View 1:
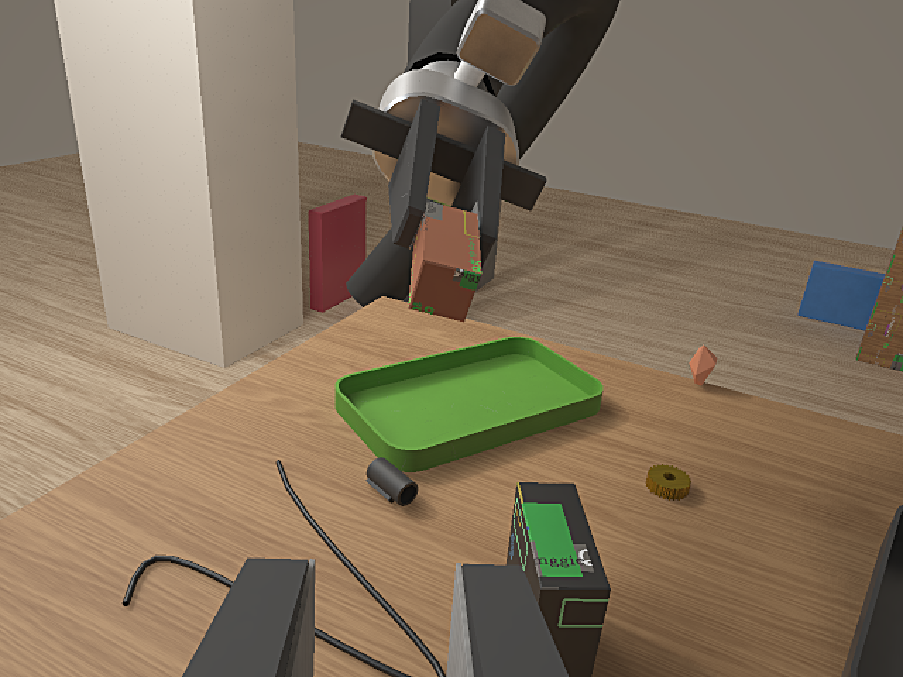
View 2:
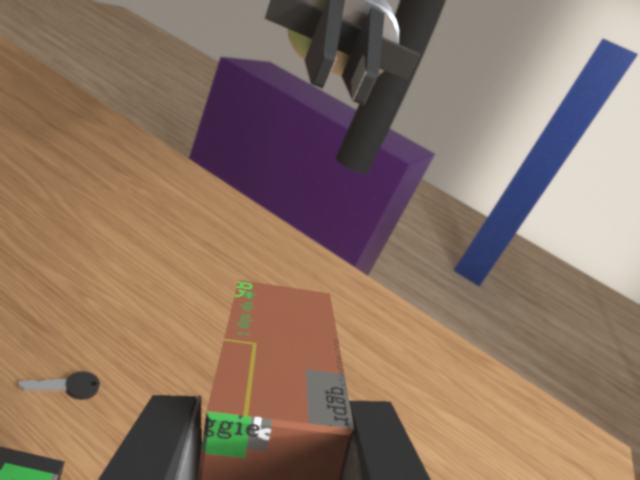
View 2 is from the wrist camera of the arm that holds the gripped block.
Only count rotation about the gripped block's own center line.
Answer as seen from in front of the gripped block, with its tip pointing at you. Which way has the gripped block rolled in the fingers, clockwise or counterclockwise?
Counterclockwise
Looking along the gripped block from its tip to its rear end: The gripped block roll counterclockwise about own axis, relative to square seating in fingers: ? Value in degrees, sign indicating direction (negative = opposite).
6
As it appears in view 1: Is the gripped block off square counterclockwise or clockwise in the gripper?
Counterclockwise
